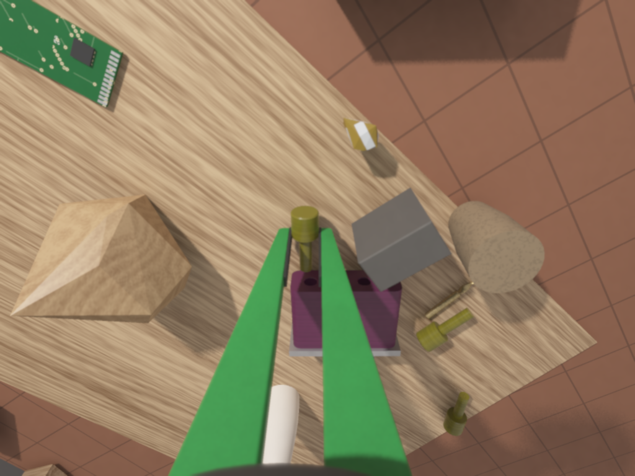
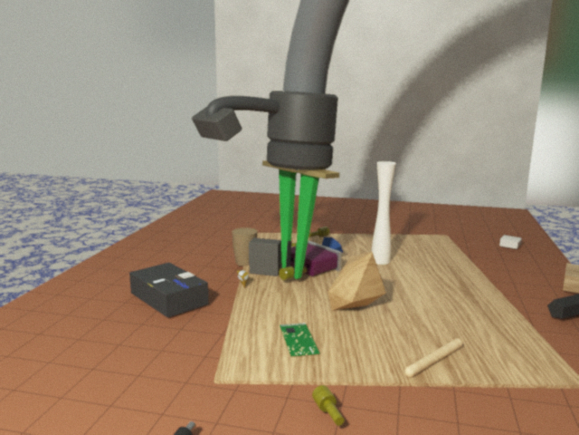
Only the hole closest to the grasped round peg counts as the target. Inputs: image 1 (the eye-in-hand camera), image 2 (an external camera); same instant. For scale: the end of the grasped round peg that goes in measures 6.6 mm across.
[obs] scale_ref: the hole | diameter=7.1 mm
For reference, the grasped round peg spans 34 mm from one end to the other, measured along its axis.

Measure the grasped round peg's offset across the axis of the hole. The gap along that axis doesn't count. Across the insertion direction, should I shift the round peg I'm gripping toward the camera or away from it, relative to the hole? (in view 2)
I should shift it away from the camera.
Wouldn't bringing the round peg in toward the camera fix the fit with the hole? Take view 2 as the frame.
No
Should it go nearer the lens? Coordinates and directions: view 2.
No
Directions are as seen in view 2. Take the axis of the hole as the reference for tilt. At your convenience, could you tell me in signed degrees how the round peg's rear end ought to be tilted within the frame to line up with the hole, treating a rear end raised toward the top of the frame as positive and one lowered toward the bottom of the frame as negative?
-4.0°
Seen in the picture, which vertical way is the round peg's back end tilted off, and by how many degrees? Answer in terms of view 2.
Up, 4.0°
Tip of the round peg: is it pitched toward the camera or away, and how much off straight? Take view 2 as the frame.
Away, 1.5°
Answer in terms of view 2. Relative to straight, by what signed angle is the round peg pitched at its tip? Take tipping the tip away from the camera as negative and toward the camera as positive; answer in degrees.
-1.5°
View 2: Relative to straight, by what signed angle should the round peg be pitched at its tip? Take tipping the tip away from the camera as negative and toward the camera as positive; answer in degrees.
+1.5°
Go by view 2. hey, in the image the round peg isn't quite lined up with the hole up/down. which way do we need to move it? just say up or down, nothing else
up
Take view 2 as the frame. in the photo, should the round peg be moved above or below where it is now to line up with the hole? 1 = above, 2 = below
1
